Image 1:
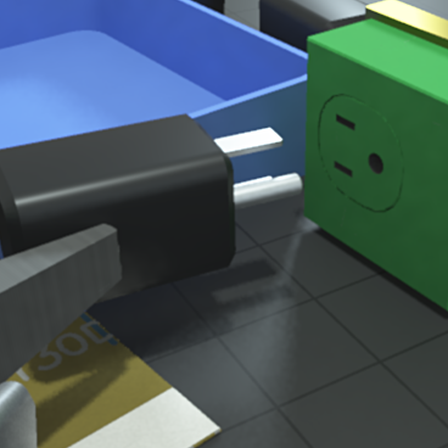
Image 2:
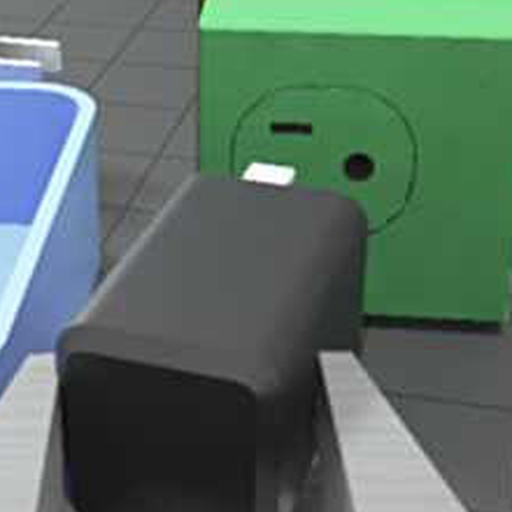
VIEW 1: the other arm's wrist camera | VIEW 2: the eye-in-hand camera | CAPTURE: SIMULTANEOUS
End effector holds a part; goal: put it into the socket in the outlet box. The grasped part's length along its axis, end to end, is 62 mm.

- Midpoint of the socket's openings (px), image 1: [358, 154]
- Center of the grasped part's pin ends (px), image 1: [287, 171]
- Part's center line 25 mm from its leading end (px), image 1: [182, 195]
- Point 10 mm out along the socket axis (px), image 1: [327, 166]
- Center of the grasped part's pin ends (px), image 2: [306, 214]
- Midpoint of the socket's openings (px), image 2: [321, 165]
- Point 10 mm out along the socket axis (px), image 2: [320, 193]
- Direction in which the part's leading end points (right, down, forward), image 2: [0.35, -0.48, 0.80]
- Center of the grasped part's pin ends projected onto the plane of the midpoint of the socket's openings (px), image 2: [310, 156]
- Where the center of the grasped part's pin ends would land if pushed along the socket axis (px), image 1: [353, 145]
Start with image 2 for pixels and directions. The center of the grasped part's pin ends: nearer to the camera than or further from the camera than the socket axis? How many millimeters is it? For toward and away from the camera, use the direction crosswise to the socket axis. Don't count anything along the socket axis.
1.5 mm nearer
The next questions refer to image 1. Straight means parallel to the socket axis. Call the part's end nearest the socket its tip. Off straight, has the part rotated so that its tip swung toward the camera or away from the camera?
Toward the camera
